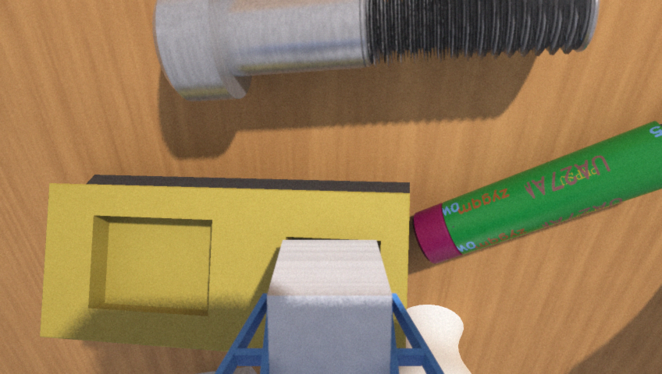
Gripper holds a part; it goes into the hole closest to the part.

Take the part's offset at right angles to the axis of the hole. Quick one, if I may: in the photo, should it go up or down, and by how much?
Down, 1.4 mm
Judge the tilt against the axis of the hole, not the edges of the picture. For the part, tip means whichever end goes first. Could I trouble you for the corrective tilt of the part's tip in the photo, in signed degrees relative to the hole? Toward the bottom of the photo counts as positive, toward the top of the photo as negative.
+16°
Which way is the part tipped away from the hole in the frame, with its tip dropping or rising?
rising
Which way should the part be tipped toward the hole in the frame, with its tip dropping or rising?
dropping
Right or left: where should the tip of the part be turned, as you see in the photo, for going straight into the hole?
right
